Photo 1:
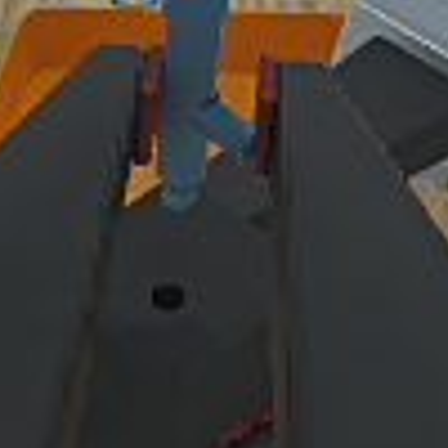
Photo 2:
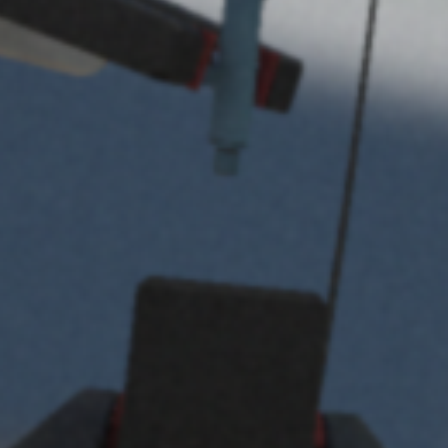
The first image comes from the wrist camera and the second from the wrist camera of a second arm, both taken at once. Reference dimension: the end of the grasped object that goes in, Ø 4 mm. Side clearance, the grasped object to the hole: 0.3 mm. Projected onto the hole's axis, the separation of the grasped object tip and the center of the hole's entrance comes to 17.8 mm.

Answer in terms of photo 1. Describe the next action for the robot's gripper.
It's lined up and straight, so slide it straight in.
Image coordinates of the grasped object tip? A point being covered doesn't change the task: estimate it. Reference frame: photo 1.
(178, 198)
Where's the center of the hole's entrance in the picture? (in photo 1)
(168, 297)
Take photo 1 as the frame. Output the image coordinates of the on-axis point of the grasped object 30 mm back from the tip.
(194, 9)
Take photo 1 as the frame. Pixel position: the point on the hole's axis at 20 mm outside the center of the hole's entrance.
(177, 185)
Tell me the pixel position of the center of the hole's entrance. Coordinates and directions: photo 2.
(214, 284)
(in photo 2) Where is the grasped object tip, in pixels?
(225, 174)
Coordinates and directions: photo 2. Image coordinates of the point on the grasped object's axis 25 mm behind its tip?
(241, 23)
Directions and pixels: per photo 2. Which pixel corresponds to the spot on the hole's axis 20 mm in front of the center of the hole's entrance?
(227, 160)
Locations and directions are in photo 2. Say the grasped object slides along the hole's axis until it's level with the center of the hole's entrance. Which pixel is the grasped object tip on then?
(213, 284)
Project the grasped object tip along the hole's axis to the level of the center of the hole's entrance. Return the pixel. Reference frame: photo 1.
(169, 297)
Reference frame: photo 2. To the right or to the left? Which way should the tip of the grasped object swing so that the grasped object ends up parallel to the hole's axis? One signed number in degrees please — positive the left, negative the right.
0
